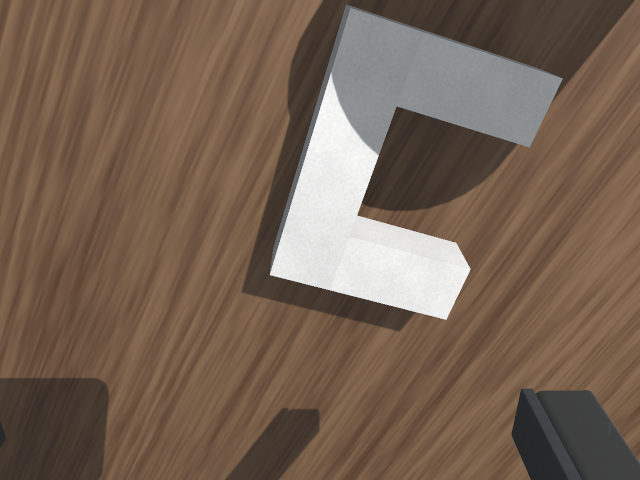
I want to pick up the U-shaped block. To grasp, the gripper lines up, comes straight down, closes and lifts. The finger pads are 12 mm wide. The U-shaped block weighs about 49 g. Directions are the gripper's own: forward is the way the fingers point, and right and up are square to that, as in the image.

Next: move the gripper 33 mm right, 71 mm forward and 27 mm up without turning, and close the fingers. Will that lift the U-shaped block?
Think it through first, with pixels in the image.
Open fingertips: [217, 167] and [561, 167]
Their height above the table: 10 mm
Way in: clear.
The fingers overlap it by 8 mm from their tips.
Width at the pads: 21 mm
Once gripped, the pads press on it about 5° from head-on.
Weight: about 49 g
Center of mass: [384, 169], 15 mm horizontally from the middle of where it's gripped
The pads can hold that.
Answer: Yes
